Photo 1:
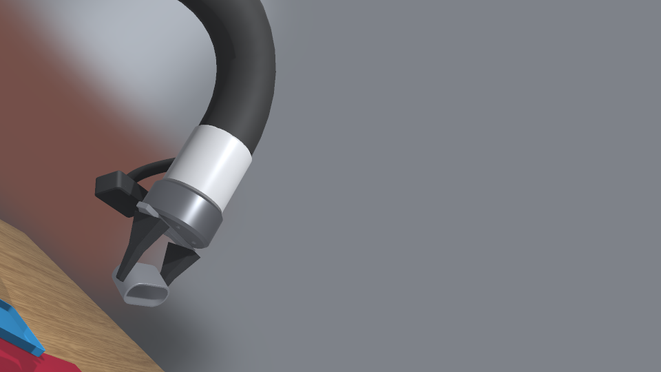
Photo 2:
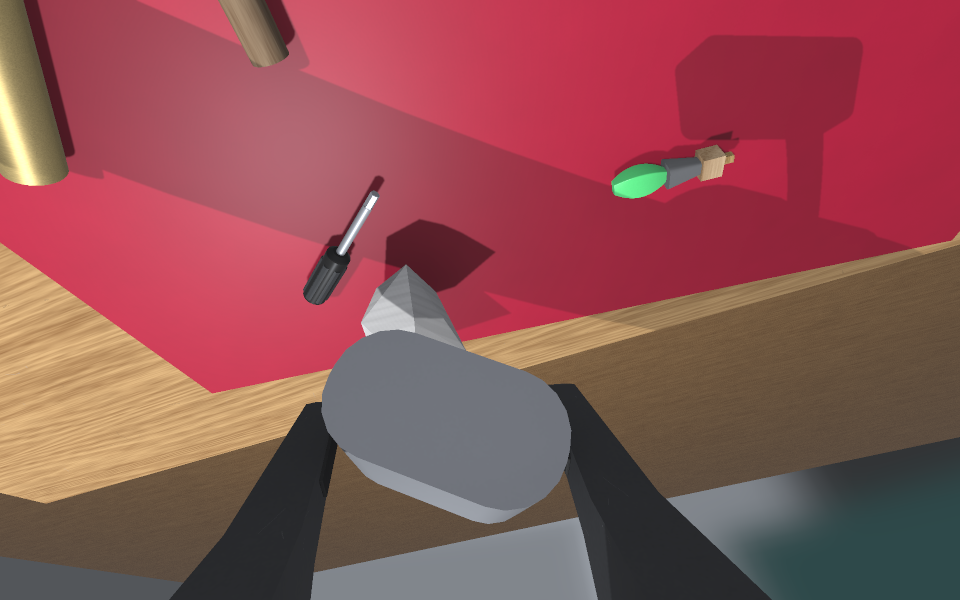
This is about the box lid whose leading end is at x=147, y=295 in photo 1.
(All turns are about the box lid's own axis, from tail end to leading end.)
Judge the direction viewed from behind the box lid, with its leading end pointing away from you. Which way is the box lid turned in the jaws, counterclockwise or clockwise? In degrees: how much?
Clockwise, 24 degrees
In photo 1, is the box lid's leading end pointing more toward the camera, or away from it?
Toward
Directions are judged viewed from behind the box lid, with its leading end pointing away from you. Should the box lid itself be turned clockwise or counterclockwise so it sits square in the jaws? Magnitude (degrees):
Counterclockwise, 24 degrees
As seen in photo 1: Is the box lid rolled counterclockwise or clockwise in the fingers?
Counterclockwise
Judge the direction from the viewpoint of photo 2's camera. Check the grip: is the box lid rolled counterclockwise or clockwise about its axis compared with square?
Clockwise
